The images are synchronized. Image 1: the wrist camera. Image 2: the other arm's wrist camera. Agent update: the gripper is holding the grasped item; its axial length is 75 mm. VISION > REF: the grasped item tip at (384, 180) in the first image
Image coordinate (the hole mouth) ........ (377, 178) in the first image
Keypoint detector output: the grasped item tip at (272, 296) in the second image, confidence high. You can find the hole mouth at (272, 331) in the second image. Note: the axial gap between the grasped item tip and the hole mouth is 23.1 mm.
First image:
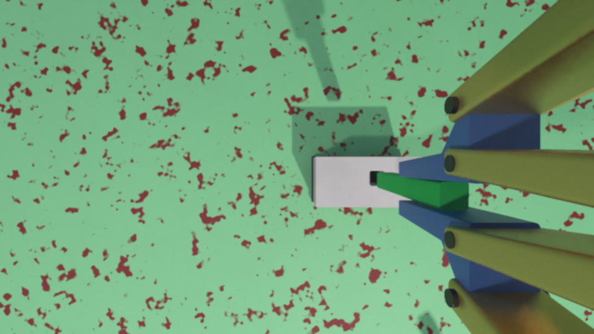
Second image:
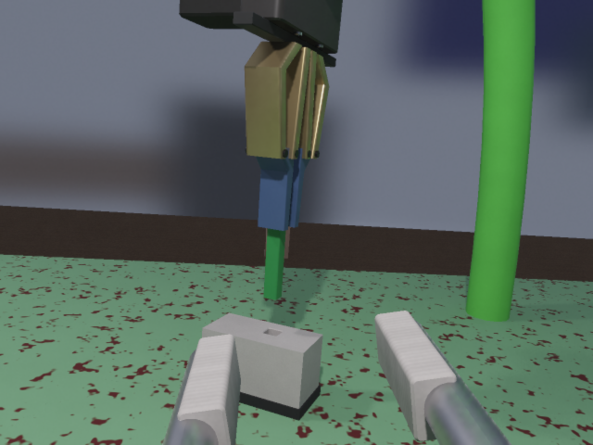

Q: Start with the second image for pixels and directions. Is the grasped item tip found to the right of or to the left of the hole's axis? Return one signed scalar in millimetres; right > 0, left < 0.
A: -1.7
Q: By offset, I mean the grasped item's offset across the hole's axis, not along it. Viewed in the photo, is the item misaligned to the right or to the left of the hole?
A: Left
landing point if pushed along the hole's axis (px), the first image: (374, 178)
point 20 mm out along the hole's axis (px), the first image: (386, 179)
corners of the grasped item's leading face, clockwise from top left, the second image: (262, 297), (269, 293), (282, 296), (275, 300)
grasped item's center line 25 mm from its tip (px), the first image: (399, 183)
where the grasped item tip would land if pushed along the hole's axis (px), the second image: (270, 331)
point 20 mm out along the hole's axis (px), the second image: (274, 302)
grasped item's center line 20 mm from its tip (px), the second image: (274, 266)
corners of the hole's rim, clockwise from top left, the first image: (369, 170), (384, 170), (384, 185), (369, 185)
